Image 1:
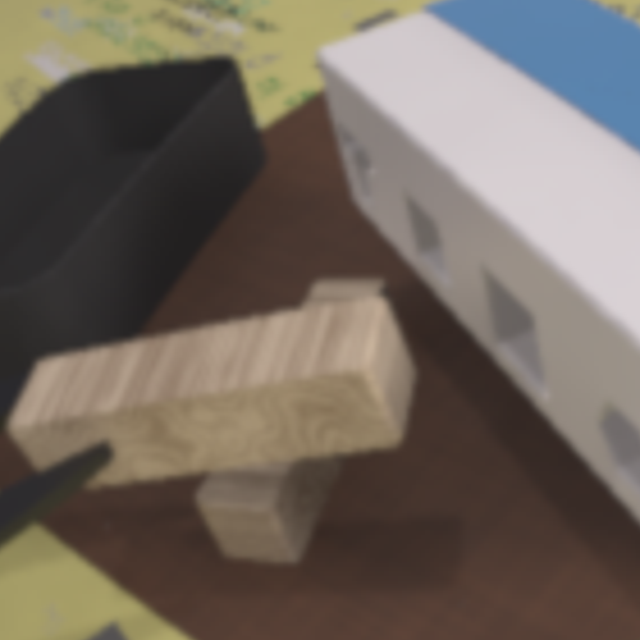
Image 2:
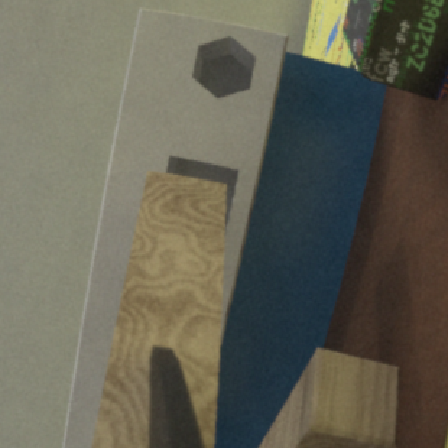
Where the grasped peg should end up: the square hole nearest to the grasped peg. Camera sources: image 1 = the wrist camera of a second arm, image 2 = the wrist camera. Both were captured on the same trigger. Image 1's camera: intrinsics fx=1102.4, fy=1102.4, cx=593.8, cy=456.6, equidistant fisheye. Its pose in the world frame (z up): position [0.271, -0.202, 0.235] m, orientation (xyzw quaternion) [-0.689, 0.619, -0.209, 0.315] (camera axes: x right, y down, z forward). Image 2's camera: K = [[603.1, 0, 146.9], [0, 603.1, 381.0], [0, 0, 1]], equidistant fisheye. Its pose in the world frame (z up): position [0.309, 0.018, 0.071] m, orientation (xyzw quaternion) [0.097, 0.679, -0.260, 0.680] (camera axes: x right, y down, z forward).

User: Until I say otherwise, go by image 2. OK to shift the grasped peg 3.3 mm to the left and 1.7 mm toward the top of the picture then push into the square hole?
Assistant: No. That move goes the wrong way. Swing the grasped peg's tail end 34° toward the top of the picture, pivoting on its tip. Shift the grasped peg 3.3 mm to the right and 1.7 mm toward the top of the picture. Then slide it straight in.
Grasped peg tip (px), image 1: [393, 369]
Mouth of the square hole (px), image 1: [514, 331]
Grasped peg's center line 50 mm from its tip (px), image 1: [196, 400]
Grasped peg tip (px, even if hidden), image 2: [181, 205]
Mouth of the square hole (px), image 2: [197, 196]
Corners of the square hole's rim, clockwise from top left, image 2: [169, 155], [239, 169], [225, 238], [155, 223]
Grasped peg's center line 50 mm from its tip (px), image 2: [166, 326]
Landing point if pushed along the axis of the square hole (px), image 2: [188, 201]
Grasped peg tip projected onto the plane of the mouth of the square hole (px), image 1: [507, 316]
